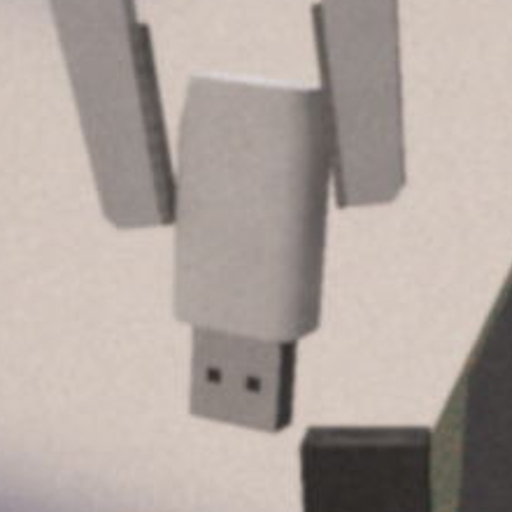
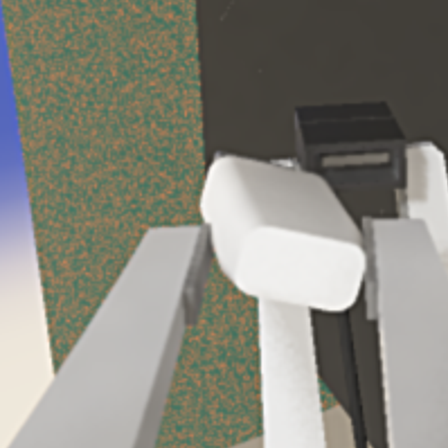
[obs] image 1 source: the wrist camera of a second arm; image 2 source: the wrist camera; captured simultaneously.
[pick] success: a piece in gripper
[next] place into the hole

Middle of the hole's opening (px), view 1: (365, 436)
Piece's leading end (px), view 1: (240, 420)
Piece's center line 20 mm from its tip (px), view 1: (248, 258)
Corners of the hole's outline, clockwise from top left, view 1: (317, 429), (418, 429), (415, 443), (311, 442)
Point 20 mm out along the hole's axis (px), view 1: (360, 272)
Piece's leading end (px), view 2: (252, 173)
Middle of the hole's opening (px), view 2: (356, 167)
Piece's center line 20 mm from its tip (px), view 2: (273, 215)
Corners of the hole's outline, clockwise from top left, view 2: (313, 153), (397, 148), (398, 180), (315, 185)
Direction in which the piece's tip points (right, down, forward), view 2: [-0.20, -0.20, 0.96]
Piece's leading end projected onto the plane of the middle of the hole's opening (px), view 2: (252, 169)
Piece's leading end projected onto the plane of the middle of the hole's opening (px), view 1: (241, 433)
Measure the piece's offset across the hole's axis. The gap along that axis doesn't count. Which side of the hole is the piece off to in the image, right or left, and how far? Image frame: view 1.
Left, 15.0 mm
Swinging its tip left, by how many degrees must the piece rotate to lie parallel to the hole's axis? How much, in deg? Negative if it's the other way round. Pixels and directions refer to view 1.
-6.3
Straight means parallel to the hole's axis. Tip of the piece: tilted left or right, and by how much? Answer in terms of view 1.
Left by 6.3°
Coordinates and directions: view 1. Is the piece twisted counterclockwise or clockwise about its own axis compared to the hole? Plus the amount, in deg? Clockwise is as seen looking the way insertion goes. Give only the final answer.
18.1° clockwise
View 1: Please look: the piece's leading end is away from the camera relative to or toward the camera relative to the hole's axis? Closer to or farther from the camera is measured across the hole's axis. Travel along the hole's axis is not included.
Away
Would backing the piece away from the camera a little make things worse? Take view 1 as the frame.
Yes
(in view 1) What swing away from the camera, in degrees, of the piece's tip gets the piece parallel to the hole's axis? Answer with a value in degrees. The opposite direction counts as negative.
-0.8
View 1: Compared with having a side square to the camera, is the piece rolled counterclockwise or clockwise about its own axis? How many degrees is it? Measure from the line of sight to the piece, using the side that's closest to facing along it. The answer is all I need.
28.3° clockwise
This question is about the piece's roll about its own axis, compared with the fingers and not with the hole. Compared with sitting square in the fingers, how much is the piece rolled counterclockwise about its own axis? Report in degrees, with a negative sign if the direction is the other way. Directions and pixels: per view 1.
-18.1
